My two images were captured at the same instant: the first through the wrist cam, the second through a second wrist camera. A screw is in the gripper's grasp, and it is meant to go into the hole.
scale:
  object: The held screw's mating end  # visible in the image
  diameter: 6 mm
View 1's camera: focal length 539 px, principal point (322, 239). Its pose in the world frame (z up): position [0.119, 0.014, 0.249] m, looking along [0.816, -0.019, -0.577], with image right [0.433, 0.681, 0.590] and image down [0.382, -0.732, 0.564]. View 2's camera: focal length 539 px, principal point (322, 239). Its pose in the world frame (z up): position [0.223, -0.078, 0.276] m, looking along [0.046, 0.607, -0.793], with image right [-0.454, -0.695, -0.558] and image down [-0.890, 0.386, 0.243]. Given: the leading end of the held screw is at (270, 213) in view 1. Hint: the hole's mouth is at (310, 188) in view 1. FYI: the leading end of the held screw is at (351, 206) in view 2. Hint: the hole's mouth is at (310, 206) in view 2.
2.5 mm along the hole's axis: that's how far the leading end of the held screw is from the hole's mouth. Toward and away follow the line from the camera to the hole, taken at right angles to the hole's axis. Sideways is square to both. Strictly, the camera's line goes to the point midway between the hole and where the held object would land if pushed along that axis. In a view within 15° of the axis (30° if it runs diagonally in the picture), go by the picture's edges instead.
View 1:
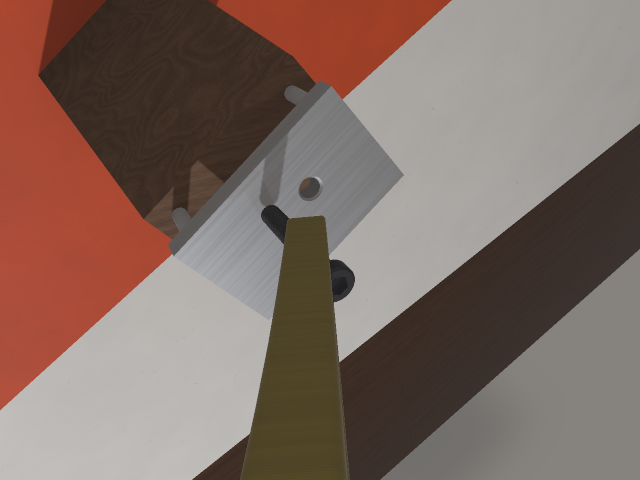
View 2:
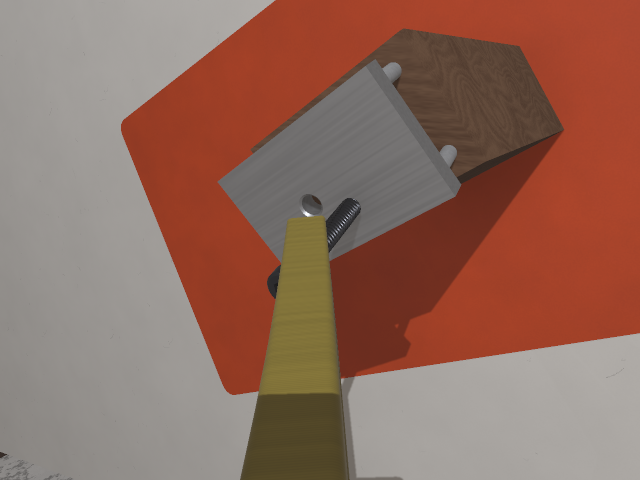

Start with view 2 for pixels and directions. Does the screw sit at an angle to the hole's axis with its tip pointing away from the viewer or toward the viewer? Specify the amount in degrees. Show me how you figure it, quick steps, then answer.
If it were straight, the screw would be seen about 35° from end-on
It's seen about 35° from end-on
Its tail end leans 35 - 35 = 0°
Answer: 0°
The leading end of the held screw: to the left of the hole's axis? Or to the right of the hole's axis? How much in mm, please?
right, 9.0 mm
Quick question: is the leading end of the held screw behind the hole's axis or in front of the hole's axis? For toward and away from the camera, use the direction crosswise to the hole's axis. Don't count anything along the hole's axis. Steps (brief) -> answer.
View 2: tip at (351, 206), hole at (310, 206)
View 1: tip at (270, 213), hole at (310, 188)
Let g be the gap along the axis, d the offset away from view 2's camera, and s the offset to the right in view 2
s ≈ 9.0 mm
In view 2 it looks -7.9 mm out along the axis: 0.61 g + 0.79 d - 0.04 s = -7.9
In view 1 it looks 13.0 mm across the axis (down is positive): -0.98 d + 0.18 s = 13.0
Solving: g = 2.7 mm, d = -11.6 mm
Answer: in front
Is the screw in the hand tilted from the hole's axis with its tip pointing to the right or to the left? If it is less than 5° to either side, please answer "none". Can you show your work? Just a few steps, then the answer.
Tip at (351, 206)
10 mm back along its center line: (338, 223)
If it were straight, that would be at (338, 222)
The difference has a component of 0.3 px to the right
At about 3.7 px/mm, that's 0.3 / 3.7 = 0.1 mm
Its tail end leans asin(0.1 / 10) = 1° that way, so its tip points to the left
Answer: none
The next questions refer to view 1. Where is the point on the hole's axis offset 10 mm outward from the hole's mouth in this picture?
(325, 201)
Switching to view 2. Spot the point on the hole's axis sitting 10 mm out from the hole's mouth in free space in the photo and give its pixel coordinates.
(296, 221)
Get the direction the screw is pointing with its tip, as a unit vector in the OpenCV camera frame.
[0.40, -0.50, 0.77]
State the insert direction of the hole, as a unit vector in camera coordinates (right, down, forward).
[0.40, -0.49, 0.77]
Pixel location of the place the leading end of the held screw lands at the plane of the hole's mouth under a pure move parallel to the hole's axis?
(354, 202)
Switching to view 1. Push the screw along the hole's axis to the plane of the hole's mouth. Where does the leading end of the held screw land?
(267, 210)
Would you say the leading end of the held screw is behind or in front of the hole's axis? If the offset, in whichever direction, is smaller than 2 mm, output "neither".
in front
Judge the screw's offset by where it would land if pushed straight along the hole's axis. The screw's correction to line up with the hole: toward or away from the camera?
Away
